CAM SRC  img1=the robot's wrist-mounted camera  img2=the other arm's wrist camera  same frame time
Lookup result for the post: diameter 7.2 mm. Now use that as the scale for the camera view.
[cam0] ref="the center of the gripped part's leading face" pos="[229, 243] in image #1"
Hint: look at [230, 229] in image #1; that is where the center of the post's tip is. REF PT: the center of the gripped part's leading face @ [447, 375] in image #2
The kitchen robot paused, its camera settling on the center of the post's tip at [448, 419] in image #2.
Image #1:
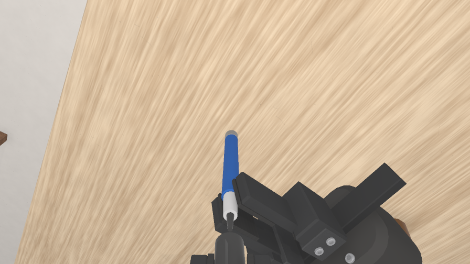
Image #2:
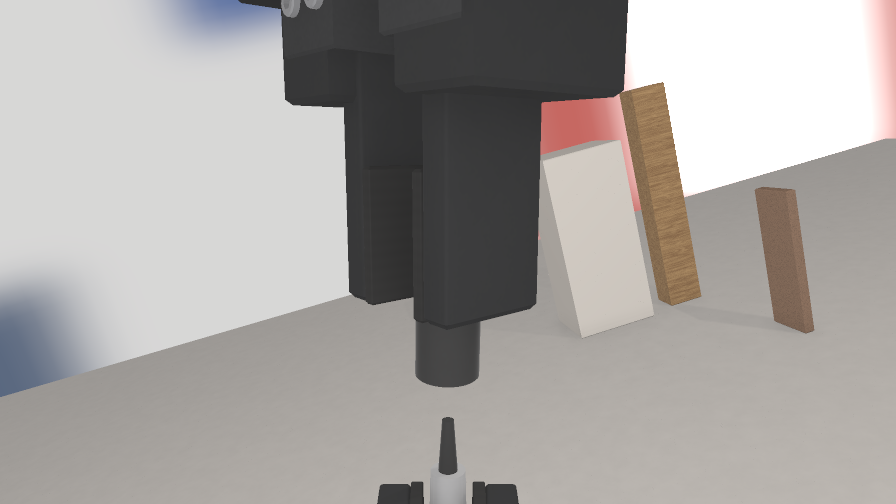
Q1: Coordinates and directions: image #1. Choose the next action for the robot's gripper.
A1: It's lined up and straight, so slide it straight on.
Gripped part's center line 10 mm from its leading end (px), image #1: [229, 261]
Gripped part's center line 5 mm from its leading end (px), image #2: [447, 348]
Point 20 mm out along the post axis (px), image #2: [448, 313]
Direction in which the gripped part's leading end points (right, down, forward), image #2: [-0.02, 0.98, 0.19]
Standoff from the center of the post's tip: 8.5 mm
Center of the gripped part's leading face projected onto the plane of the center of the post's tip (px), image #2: [447, 419]
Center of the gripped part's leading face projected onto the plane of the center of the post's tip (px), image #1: [229, 229]
